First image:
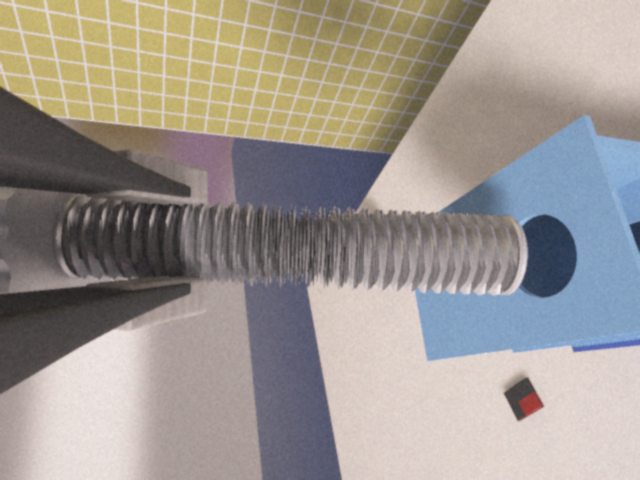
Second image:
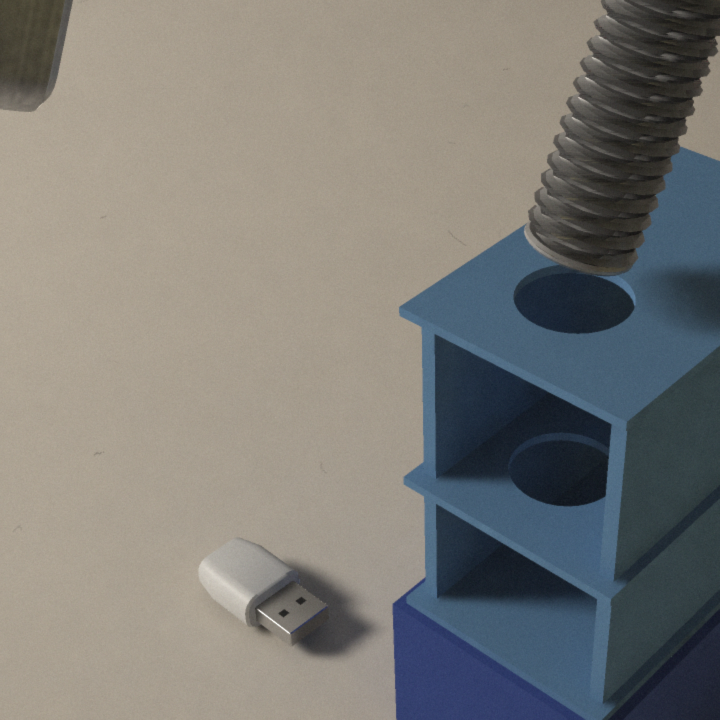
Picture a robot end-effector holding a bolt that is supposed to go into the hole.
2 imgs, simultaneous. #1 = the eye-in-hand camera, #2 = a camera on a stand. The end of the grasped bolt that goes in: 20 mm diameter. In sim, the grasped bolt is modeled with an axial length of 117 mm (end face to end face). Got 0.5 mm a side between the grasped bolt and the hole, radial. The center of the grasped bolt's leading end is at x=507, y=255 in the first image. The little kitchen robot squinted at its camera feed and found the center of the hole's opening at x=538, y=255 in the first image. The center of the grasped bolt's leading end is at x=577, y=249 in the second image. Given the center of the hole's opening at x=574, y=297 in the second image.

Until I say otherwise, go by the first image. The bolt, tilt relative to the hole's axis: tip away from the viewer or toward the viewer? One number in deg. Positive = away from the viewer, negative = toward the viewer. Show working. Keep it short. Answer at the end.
If it were straight, the bolt would be seen about 45° from end-on
It's seen about 63° from end-on
Its rear end leans 63 - 45 = 18° away from the viewer, so its tip points toward the viewer
Answer: -18
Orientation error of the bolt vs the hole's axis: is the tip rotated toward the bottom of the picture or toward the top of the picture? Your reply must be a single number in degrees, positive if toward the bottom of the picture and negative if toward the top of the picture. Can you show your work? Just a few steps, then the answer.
Tip at x=507, y=255
50 mm back along its center line: x=300, y=246
If it were straight, that would be at x=313, y=253
The difference has a component of 7.1 px toward the top of the picture
At about 4.6 px/mm, that's 7.1 / 4.6 = 1.5 mm
Its rear end leans asin(1.5 / 50) = 2° that way, so its tip points toward the bottom of the picture
Answer: 2
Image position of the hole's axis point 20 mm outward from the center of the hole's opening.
x=474, y=254
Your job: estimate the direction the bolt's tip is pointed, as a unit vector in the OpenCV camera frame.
[1.00, 0.04, 0.05]
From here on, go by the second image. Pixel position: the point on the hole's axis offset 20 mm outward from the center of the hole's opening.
x=580, y=198
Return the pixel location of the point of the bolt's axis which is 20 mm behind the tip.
x=617, y=141
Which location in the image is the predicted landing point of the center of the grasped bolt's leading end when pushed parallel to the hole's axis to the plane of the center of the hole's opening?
x=574, y=297
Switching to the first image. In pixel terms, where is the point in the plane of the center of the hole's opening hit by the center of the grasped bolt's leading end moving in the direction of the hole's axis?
x=537, y=255
